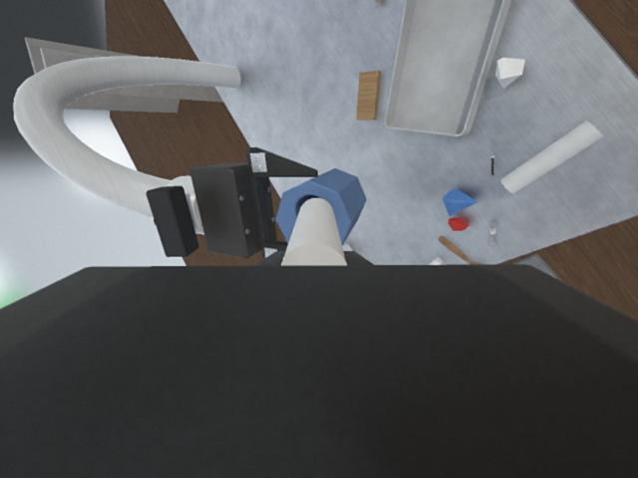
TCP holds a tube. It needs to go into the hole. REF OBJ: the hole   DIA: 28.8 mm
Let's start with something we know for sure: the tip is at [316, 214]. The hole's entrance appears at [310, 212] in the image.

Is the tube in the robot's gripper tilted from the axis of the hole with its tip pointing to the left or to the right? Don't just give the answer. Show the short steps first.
Tip at [316, 214]
50 mm back along its center line: [315, 232]
If it were straight, that would be at [291, 236]
The difference has a component of 22.7 px to the right
At about 1.48 px/mm, that's 22.7 / 1.48 = 15.3 mm
Its tail end leans asin(15.3 / 50) = 18° that way, so its tip points to the left
=> left

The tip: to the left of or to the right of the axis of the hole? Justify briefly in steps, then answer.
Tip at [316, 214], hole at [310, 212]
Gap along the axis ≈ 6.5 mm
Pushed straight in, it lands at [319, 212]
Its miss has a component of 8.2 px to the right
Scale that way ≈ 1.13 px/mm
Offset = 8.2 / 1.13 = 7.3 mm
=> right

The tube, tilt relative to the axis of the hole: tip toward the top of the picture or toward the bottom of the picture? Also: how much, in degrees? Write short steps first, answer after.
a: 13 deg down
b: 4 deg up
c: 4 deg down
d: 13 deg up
Tip at [316, 214]
50 mm back along its center line: [315, 232]
If it were straight, that would be at [291, 236]
The difference has a component of 4.9 px toward the top of the picture
At about 1.46 px/mm, that's 4.9 / 1.46 = 3.4 mm
Its tail end leans asin(3.4 / 50) = 4° that way, so its tip points toward the bottom of the picture
=> c

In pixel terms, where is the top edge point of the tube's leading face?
[316, 199]

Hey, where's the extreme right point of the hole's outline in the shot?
[327, 213]

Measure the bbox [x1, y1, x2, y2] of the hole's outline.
[295, 195, 327, 228]

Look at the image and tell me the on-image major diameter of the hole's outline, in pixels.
34

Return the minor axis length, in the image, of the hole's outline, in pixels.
31

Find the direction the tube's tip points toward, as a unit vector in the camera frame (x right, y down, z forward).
[0.00, -0.31, 0.95]

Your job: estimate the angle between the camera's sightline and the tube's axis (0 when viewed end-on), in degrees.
13

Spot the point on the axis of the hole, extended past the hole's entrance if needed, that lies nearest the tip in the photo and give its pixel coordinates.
[308, 214]
